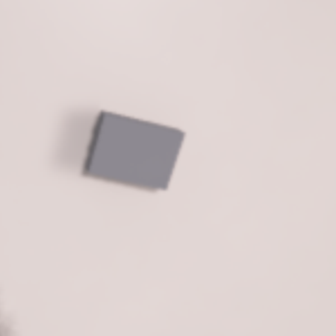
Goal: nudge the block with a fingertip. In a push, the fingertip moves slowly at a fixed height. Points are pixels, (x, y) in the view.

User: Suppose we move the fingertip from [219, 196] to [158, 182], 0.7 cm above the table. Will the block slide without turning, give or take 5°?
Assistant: No.
